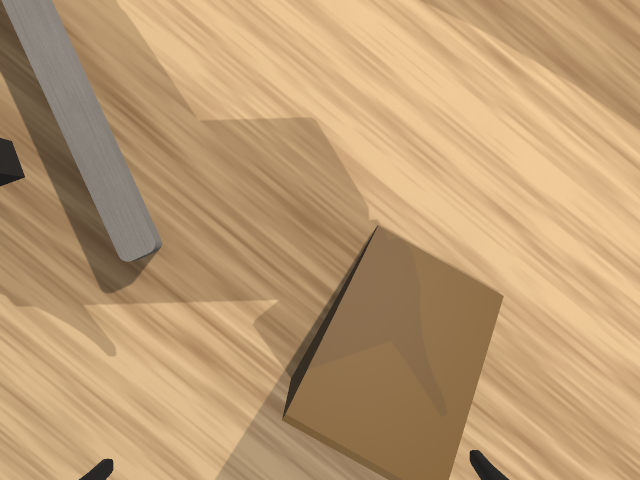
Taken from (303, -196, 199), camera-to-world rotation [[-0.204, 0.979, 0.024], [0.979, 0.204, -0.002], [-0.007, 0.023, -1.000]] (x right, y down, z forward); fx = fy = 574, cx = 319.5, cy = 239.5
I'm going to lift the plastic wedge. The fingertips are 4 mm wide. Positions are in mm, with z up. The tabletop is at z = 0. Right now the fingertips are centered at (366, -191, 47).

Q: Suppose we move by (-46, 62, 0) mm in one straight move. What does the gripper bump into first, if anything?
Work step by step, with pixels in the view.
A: Path of the gripper's tip: (291, 460) to (556, 340)
Height above the table: 47 mm to 47 mm
Nothing is in the way.
Answer: Nothing

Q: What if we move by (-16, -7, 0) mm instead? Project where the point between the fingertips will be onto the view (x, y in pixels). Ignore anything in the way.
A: (277, 395)

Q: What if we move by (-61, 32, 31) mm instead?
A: (491, 272)

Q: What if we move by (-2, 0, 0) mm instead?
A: (292, 452)

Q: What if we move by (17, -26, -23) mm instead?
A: (200, 465)
